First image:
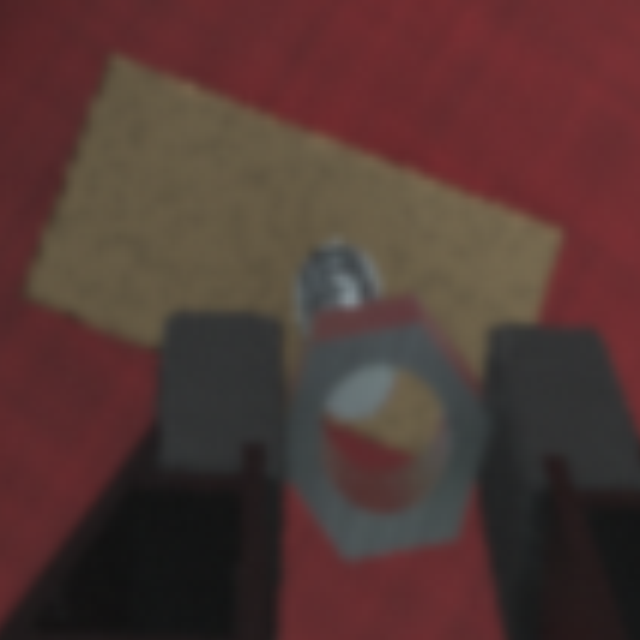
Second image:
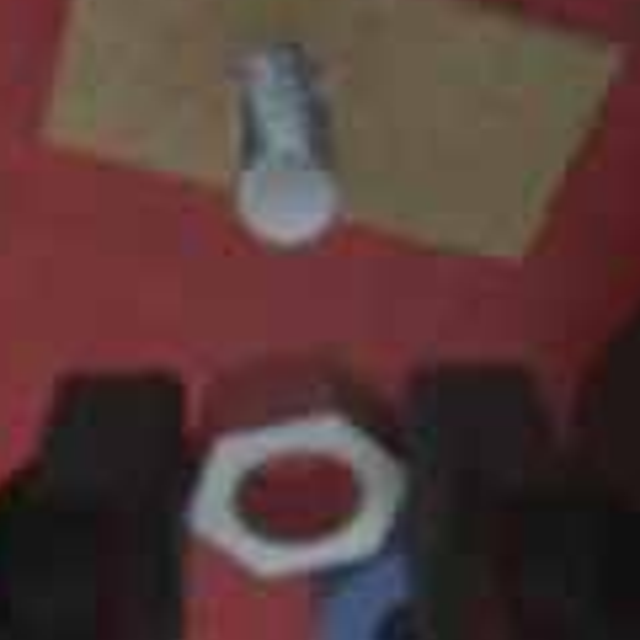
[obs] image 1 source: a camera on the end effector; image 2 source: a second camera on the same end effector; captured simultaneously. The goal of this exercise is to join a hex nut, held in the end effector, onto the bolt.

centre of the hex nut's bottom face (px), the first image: [379, 400]
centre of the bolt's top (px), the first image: [351, 369]
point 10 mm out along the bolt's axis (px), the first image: [358, 410]
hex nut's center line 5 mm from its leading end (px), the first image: [382, 423]
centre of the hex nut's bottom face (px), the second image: [290, 428]
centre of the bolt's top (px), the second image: [288, 202]
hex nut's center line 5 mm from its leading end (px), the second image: [295, 469]
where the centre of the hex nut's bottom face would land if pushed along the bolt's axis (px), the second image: [283, 261]
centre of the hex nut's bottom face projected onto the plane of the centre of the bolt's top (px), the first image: [358, 298]
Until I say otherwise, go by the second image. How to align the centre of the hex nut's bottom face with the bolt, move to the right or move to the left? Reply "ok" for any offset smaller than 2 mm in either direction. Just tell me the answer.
ok
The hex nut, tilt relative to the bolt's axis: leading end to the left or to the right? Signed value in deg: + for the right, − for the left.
-3
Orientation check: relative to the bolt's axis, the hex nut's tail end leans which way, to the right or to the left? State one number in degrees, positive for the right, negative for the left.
3
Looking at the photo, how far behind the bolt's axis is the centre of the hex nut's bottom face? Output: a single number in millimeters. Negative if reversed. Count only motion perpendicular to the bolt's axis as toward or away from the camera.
7
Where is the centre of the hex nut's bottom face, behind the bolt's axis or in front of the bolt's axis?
behind
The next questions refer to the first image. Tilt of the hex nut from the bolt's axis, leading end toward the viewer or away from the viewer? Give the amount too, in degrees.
away, 2 deg
